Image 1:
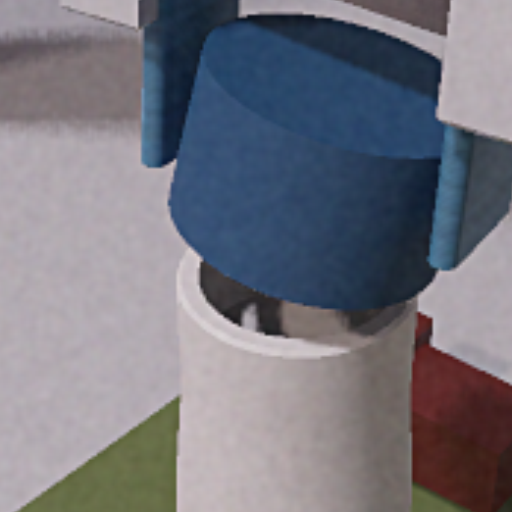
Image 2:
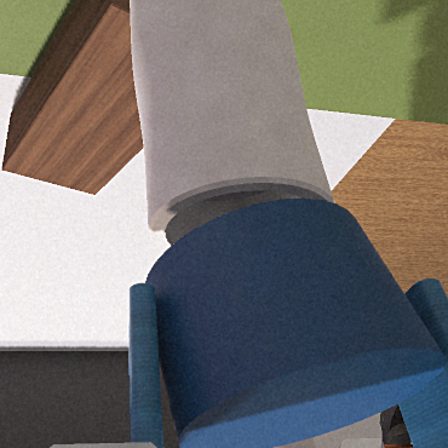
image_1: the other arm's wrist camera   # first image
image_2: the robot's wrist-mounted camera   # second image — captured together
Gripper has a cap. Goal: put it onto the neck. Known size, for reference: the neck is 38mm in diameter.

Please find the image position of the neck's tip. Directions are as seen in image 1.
[298, 274]
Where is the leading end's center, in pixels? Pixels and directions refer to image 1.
[305, 225]
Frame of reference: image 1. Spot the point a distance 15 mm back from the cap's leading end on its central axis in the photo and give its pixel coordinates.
[330, 141]
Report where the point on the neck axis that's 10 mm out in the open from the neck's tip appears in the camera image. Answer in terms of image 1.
[299, 221]
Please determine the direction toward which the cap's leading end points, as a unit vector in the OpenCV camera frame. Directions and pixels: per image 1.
[-0.27, 0.83, 0.48]
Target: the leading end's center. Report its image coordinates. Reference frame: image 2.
[251, 268]
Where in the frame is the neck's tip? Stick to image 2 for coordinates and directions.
[240, 229]
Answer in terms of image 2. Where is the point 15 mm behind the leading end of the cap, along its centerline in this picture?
[282, 344]
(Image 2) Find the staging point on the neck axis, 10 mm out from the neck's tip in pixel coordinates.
[248, 276]
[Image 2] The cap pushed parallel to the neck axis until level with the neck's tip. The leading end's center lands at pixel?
[243, 227]
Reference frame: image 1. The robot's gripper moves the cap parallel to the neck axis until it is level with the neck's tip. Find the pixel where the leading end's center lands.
[304, 272]
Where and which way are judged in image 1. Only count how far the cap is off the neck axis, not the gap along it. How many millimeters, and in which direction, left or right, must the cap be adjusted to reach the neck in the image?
0.9 mm, left
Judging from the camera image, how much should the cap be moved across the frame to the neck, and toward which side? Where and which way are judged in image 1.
0.9 mm toward the left
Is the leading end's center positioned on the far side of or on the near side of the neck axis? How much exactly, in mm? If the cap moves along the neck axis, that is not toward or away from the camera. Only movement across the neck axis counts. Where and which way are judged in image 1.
0.5 mm to the far side
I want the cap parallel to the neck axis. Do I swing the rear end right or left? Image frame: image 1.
Left
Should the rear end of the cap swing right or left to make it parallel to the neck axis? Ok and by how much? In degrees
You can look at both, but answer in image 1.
13 degrees left
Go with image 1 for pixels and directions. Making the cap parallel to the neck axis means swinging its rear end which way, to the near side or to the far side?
Near side
